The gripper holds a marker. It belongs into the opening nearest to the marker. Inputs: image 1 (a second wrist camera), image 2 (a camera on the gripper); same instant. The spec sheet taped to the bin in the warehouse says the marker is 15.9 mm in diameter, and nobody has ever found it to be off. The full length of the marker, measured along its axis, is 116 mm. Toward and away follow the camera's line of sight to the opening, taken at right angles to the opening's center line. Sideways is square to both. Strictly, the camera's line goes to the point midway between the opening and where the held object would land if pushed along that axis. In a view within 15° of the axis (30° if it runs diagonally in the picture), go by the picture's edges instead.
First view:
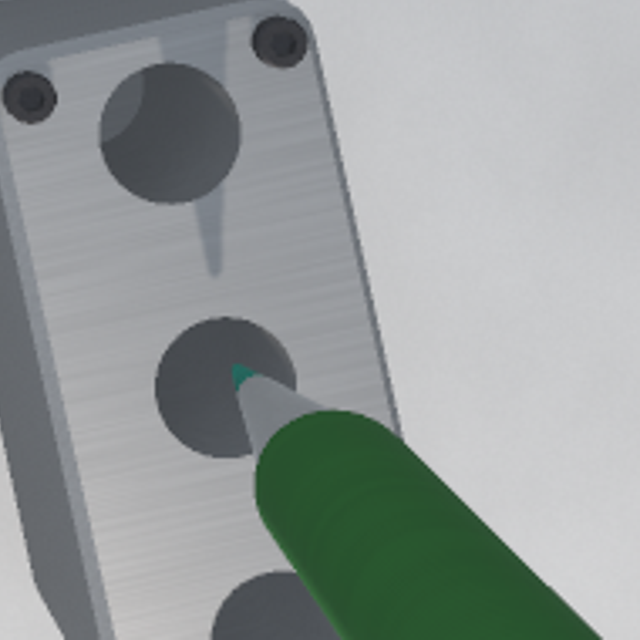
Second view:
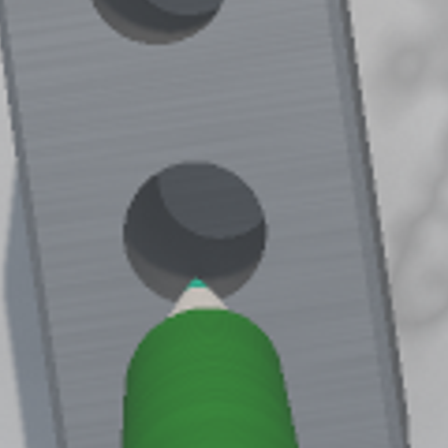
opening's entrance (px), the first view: (225, 388)
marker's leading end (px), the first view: (238, 370)
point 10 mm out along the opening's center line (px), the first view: (260, 419)
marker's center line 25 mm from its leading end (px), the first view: (306, 452)
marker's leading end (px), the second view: (196, 285)
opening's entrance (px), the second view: (194, 233)
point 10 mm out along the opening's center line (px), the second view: (186, 253)
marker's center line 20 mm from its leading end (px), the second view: (200, 338)
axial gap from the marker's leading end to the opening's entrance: 7 mm
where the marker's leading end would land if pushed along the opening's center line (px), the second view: (202, 271)
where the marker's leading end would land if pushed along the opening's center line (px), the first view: (216, 351)
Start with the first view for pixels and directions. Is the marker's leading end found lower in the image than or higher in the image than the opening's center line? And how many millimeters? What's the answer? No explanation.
5 mm higher
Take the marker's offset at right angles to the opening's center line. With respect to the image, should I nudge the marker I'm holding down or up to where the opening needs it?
down
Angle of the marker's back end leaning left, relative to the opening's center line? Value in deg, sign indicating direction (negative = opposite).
7.4
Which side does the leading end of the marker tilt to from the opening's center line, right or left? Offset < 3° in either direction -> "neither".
right
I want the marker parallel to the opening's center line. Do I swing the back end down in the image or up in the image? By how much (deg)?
1.0° down
